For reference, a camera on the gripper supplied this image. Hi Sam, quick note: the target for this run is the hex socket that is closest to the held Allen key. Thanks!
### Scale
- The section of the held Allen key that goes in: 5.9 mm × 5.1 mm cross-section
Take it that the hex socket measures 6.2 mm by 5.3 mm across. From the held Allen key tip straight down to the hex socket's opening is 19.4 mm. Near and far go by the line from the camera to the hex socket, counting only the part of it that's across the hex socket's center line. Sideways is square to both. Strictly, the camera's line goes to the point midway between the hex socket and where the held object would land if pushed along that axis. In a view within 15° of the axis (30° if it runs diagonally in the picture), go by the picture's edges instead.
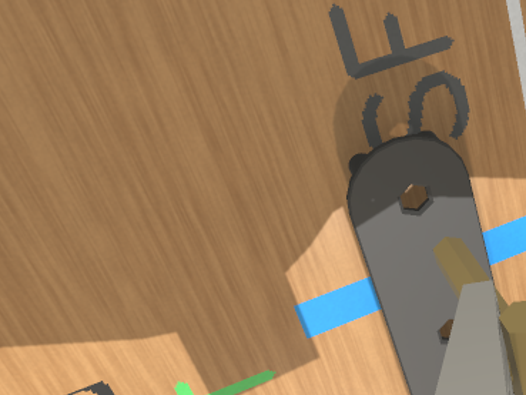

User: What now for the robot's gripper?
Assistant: It's lined up and straight, so slide it straight in.
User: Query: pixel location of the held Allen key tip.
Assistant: (448, 249)
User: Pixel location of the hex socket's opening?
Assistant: (415, 199)
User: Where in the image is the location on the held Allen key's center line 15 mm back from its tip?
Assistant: (481, 300)
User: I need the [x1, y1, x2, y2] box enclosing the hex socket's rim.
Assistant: [401, 186, 429, 212]
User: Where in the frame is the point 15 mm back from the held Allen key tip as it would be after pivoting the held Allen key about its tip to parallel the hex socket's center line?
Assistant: (481, 300)
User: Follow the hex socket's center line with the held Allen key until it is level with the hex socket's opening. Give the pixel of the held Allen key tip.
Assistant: (415, 199)
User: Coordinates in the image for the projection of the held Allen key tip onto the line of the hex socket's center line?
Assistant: (448, 249)
